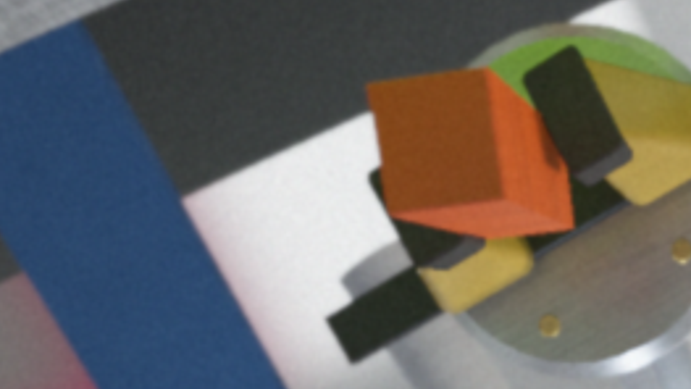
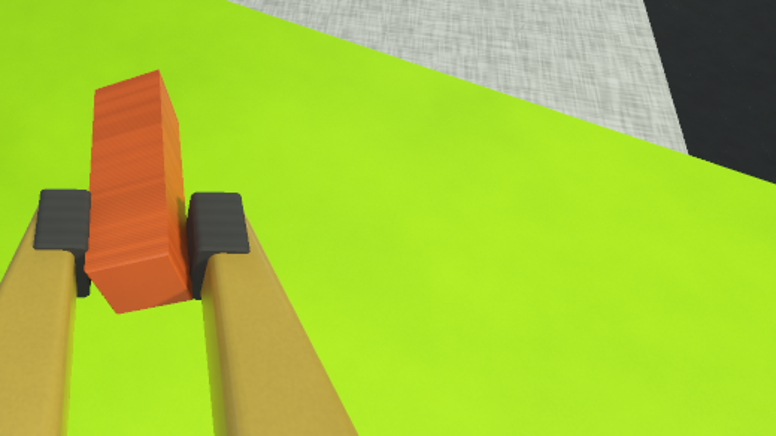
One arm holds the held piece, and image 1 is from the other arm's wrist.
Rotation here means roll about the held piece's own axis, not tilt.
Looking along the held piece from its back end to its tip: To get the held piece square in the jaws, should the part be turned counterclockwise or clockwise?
clockwise
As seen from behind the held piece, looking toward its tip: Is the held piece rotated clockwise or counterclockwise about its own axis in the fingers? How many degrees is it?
22° counterclockwise
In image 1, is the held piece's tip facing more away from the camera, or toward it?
toward
